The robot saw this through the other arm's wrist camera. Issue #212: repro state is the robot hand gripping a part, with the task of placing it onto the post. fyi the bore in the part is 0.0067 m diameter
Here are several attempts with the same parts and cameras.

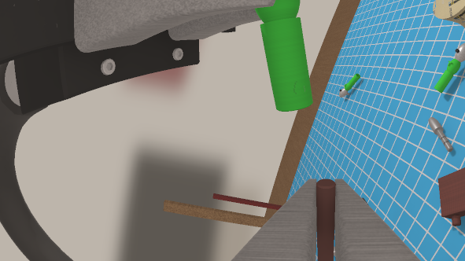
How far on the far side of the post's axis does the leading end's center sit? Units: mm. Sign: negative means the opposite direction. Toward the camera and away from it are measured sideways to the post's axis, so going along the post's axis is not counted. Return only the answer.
-1.0
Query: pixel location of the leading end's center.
[294, 105]
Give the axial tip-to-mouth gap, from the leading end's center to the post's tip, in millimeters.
25.5 mm

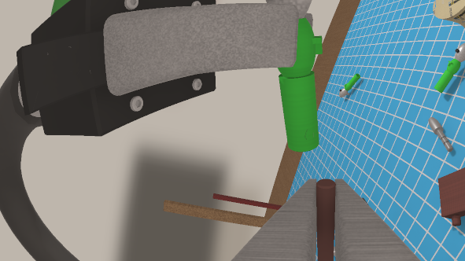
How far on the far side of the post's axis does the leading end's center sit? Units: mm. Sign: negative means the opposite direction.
8.8
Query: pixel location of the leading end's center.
[303, 144]
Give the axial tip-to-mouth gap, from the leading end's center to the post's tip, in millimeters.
10.2 mm

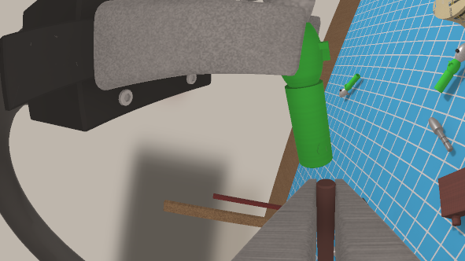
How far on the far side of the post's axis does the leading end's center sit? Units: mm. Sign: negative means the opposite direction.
0.7
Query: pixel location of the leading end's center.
[316, 159]
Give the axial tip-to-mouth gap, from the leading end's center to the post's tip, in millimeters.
7.8 mm

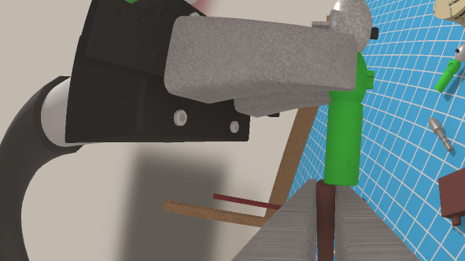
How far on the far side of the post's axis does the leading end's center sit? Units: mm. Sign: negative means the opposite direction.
-4.5
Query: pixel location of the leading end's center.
[340, 183]
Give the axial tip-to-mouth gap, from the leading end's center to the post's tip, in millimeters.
2.0 mm

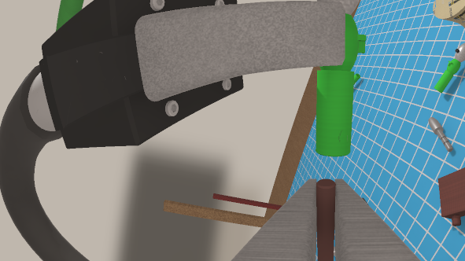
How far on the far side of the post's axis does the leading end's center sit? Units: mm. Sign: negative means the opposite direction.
-0.4
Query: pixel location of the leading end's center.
[332, 152]
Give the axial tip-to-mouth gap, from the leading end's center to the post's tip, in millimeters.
10.8 mm

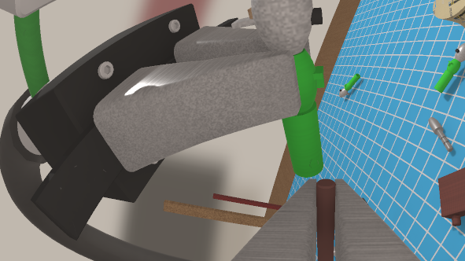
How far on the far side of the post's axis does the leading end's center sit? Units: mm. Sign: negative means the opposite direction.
7.4
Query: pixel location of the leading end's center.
[308, 167]
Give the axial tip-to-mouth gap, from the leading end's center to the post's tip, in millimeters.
2.3 mm

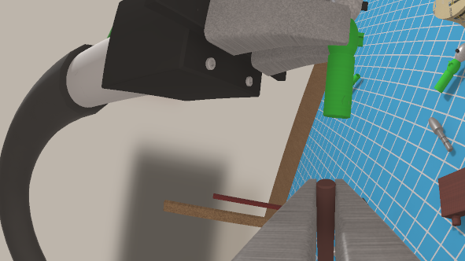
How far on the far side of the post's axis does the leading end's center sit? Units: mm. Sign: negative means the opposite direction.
24.2
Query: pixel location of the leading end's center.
[336, 116]
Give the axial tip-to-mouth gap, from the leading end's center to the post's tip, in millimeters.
16.1 mm

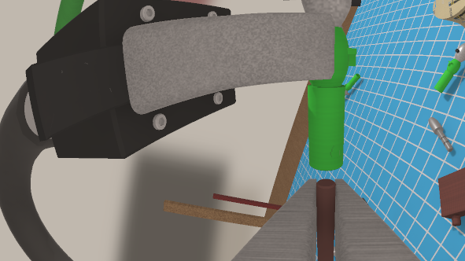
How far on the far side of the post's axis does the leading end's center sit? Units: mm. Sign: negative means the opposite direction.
0.0
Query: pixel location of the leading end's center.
[326, 164]
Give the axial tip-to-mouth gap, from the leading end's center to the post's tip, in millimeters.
6.6 mm
